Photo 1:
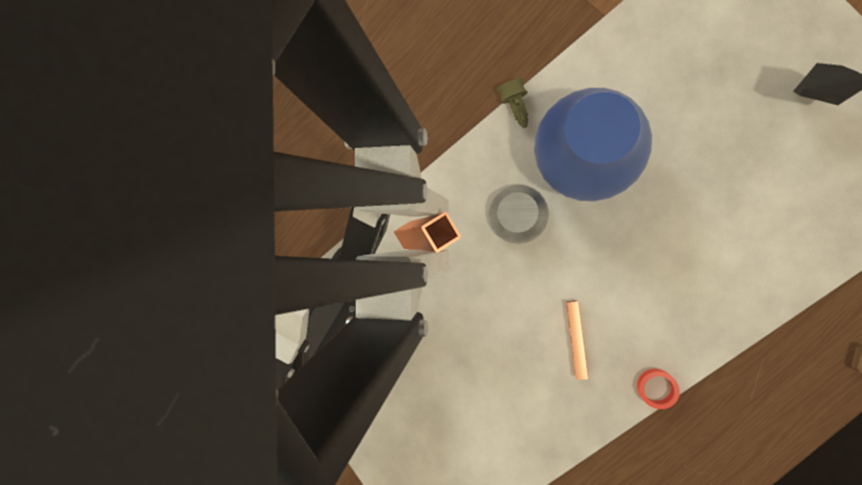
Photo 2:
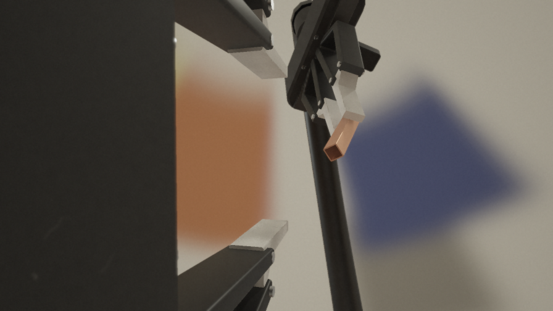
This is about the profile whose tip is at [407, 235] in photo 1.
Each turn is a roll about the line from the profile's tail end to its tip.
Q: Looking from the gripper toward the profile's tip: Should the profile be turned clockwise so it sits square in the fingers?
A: yes
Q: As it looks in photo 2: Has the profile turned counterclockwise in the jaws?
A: no
